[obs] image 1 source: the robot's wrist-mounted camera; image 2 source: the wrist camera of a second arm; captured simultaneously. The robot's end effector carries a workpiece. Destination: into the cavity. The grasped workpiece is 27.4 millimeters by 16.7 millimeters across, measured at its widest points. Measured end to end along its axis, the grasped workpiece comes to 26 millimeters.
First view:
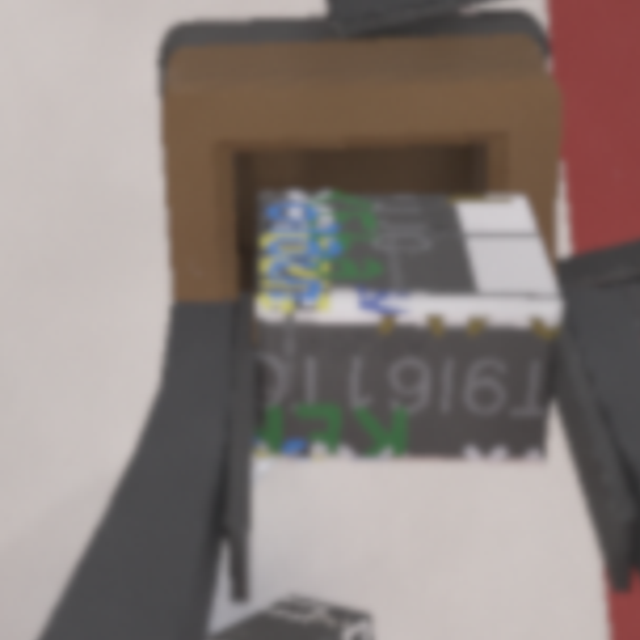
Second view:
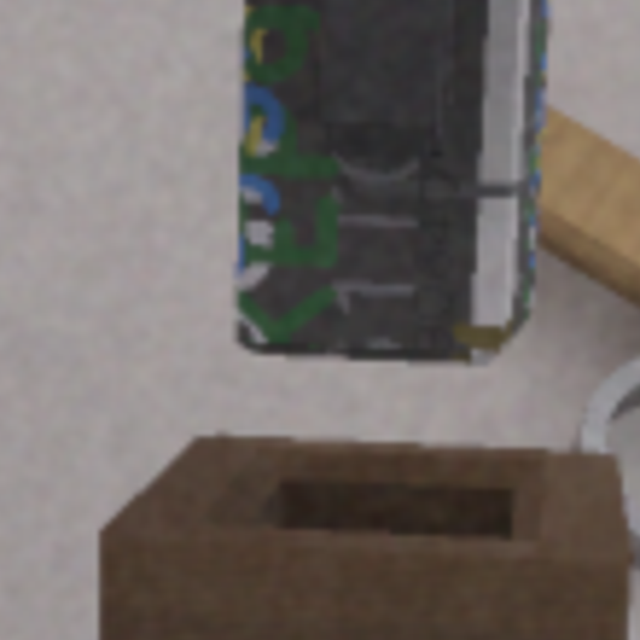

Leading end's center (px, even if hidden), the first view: x=387, y=265
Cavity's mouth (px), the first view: x=361, y=227
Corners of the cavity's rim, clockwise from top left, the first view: x=231, y=157, x=490, y=148, x=488, y=295, x=238, y=303
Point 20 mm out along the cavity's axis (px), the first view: x=370, y=307
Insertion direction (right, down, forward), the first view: [0.02, -0.41, 0.91]
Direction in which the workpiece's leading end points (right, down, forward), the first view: [0.02, -0.41, 0.91]
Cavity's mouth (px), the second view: x=386, y=489
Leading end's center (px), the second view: x=394, y=339
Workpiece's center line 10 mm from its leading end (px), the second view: x=400, y=189
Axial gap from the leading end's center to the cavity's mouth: 10.7 mm
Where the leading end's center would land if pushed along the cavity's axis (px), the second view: x=388, y=495
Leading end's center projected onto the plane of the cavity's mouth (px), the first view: x=381, y=224

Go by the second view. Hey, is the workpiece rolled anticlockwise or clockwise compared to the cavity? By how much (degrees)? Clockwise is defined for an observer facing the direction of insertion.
Clockwise, 3 degrees

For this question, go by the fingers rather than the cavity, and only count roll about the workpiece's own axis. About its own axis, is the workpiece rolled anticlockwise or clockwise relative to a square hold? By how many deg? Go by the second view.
Clockwise, 3 degrees

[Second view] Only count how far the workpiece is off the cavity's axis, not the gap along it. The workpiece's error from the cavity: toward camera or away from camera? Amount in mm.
Toward camera, 2.2 mm.

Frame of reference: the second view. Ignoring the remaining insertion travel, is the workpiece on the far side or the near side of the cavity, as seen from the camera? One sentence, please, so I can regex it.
It is on the near side.

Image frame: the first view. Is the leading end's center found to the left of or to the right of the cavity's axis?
Right
